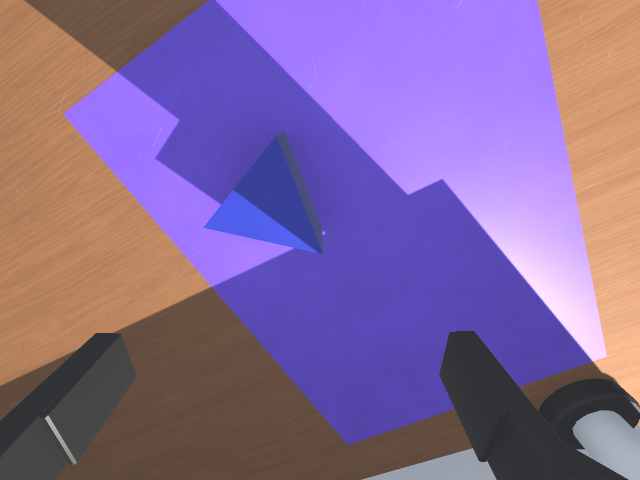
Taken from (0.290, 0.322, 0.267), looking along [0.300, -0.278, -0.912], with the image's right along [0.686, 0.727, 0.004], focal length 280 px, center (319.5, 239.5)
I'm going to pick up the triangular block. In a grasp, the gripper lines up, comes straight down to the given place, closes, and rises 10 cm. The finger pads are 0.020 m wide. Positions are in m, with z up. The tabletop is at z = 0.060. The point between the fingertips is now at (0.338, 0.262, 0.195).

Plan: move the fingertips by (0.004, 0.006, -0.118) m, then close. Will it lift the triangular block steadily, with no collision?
No.

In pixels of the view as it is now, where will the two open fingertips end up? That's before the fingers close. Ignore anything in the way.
(238, 226) and (386, 226)

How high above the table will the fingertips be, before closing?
0.017 m

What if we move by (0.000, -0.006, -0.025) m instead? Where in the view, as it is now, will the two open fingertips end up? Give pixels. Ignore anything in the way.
(158, 316) and (408, 315)

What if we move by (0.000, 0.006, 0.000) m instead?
(140, 346) and (458, 345)

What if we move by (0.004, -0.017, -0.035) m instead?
(163, 319) and (387, 318)

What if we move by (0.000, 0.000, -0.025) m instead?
(165, 309) and (419, 308)

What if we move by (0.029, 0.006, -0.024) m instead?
(228, 340) and (469, 339)

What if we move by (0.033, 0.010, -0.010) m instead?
(232, 367) and (500, 366)

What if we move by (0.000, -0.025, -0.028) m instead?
(137, 336) and (372, 335)
